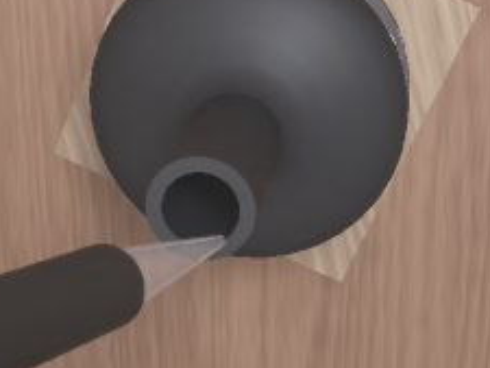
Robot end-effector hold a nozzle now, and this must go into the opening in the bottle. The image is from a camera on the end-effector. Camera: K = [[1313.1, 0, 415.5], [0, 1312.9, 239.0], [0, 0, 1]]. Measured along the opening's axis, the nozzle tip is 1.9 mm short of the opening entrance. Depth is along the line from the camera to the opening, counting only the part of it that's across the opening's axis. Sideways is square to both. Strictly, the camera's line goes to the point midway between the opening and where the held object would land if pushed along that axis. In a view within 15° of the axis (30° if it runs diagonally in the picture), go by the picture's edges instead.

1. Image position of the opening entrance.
(200, 209)
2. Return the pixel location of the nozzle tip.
(220, 241)
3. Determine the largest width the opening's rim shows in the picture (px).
79 px
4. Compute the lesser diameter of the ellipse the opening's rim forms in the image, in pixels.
73 px
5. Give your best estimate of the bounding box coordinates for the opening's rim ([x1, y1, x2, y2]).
[161, 172, 239, 246]
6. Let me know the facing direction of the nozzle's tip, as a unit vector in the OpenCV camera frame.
[0.23, -0.15, 0.96]
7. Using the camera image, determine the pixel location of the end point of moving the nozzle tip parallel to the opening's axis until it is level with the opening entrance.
(222, 237)
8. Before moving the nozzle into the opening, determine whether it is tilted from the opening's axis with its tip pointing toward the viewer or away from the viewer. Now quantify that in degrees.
away, 5 deg
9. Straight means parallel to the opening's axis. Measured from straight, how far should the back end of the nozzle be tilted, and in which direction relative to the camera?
5°, away from the camera
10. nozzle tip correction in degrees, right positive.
-17
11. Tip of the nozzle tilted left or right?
Right
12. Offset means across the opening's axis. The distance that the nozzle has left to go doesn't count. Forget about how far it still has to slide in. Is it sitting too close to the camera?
No
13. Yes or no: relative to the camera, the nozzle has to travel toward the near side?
Yes
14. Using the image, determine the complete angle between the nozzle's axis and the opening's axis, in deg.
18 deg
